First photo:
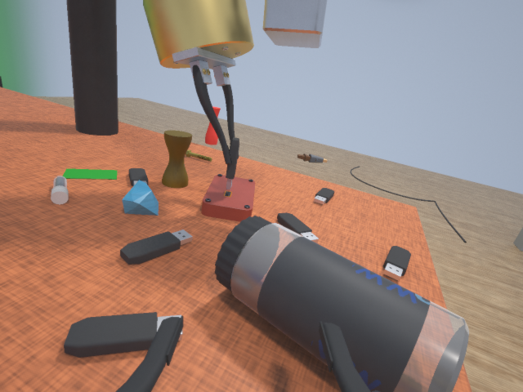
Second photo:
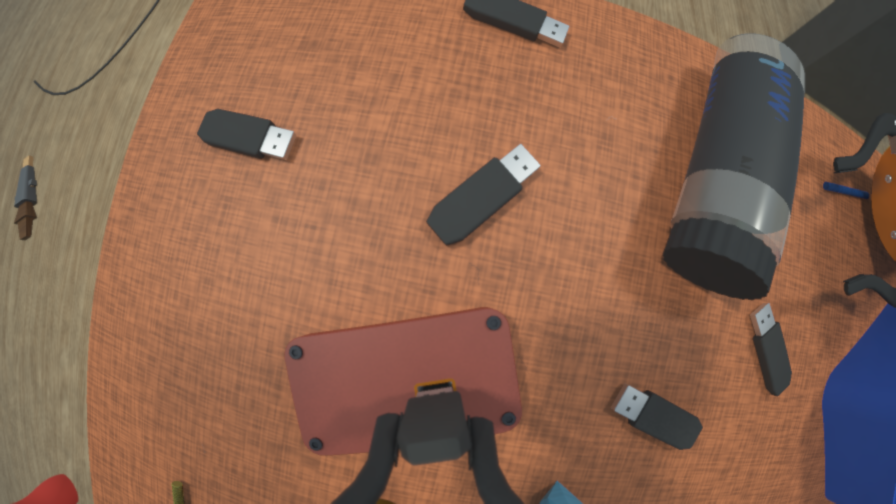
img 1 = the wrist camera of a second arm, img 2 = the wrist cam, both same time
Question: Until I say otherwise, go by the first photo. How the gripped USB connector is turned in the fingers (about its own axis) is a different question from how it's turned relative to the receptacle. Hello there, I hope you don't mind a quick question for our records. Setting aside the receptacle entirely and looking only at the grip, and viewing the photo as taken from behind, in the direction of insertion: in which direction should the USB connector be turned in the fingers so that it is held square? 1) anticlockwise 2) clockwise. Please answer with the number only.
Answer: 2

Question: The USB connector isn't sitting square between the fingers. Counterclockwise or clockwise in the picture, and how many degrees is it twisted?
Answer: Counterclockwise, 12°

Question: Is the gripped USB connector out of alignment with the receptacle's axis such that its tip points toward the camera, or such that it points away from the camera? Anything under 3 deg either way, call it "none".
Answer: none

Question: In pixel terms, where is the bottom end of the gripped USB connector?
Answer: (228, 187)

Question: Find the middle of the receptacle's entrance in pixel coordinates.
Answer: (227, 193)

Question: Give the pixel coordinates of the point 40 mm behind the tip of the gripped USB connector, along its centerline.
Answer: (234, 148)

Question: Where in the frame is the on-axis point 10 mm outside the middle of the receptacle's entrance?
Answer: (229, 184)

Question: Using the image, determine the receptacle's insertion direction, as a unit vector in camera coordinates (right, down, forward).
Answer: [-0.17, 0.91, 0.38]

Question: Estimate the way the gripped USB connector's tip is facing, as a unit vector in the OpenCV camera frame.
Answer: [-0.18, 0.91, 0.38]

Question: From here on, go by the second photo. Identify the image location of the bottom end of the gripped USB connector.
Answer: (435, 395)

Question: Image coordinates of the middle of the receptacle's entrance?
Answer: (435, 390)

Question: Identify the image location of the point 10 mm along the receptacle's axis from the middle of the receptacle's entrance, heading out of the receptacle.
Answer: (435, 398)

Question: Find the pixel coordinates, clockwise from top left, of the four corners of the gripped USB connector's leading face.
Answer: (417, 392), (451, 386), (454, 399), (419, 404)

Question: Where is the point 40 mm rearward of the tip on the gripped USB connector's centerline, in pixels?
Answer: (434, 437)

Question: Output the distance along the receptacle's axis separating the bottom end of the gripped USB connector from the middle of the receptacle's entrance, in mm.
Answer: 7.1 mm

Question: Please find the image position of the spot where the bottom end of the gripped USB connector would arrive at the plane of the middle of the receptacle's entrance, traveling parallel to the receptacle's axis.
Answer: (435, 390)

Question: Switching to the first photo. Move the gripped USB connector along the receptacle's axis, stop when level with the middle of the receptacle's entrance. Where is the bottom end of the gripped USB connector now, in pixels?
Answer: (227, 193)
